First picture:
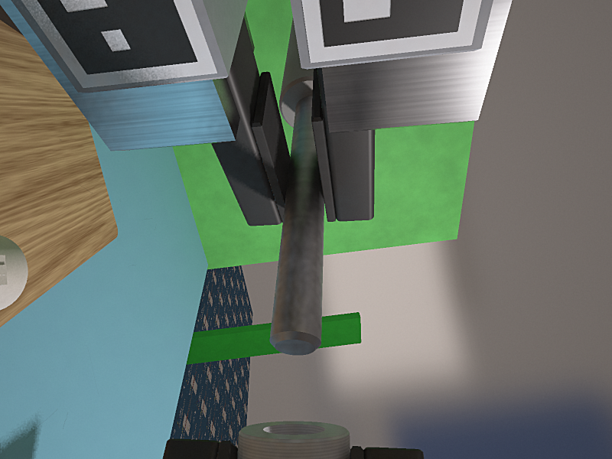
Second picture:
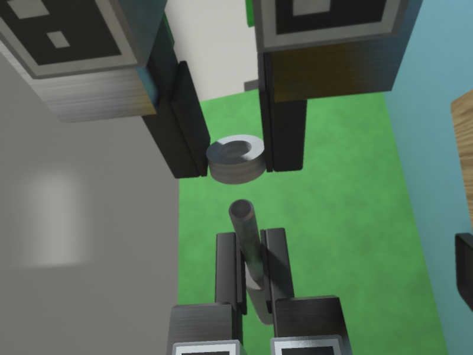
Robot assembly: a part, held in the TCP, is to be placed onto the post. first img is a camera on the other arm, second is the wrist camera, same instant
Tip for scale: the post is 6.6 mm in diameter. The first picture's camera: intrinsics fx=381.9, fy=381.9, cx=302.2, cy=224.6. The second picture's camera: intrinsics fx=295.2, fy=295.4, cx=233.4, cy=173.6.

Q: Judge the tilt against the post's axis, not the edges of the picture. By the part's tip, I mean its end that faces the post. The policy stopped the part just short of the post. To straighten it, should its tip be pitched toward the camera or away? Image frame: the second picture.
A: Its tip should be pitched away from the camera.

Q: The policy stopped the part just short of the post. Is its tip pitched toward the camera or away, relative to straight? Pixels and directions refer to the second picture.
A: Its tip is pitched toward the camera.

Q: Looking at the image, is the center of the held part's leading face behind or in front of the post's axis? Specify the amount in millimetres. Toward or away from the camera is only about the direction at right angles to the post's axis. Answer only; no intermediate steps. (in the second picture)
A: behind, 7 mm

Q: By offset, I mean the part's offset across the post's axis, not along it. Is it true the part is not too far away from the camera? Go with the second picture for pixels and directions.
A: No

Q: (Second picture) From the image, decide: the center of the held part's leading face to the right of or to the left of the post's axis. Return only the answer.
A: right

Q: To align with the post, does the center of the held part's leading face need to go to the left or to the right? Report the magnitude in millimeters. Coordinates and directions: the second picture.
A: left, 2 mm
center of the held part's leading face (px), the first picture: (294, 429)
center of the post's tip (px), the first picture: (295, 347)
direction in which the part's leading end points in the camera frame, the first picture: [0.00, -0.94, 0.33]
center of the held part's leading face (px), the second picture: (238, 168)
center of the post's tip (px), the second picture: (240, 208)
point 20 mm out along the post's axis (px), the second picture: (227, 160)
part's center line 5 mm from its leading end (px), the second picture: (235, 150)
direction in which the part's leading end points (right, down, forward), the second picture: [0.14, 0.82, 0.55]
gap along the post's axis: 8 mm
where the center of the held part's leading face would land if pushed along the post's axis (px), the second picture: (242, 185)
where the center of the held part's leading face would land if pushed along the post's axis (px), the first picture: (298, 367)
